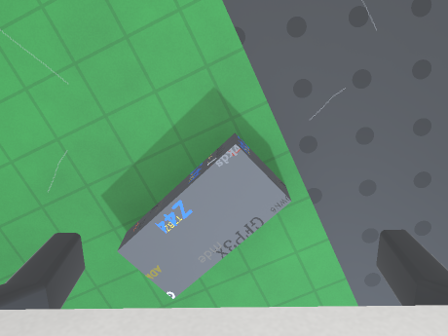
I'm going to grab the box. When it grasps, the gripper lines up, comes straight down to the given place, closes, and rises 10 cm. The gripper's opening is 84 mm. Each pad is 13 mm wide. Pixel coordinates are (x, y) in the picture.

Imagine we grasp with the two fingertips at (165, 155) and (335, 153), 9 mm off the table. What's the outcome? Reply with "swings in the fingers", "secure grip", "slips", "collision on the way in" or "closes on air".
slips
